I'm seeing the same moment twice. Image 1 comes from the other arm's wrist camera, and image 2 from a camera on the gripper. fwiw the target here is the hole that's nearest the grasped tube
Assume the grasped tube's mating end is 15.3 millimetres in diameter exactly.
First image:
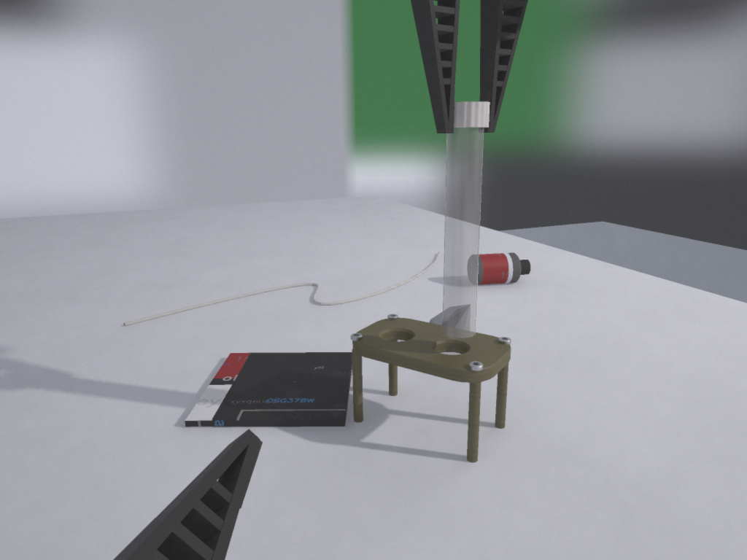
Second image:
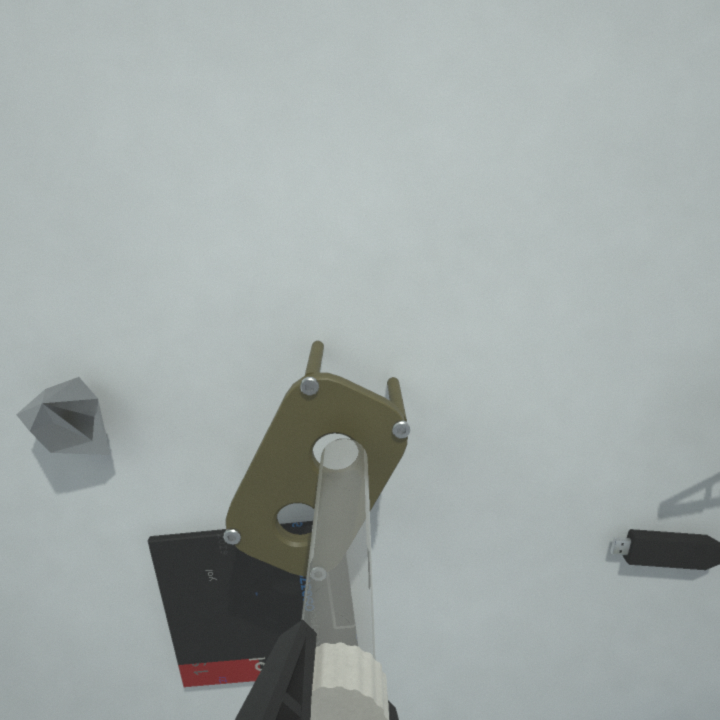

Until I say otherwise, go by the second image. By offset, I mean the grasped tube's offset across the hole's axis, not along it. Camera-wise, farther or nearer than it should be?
Nearer
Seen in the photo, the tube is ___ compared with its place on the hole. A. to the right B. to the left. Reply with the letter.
A
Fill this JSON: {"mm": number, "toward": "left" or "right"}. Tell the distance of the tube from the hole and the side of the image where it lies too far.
{"mm": 2.9, "toward": "right"}
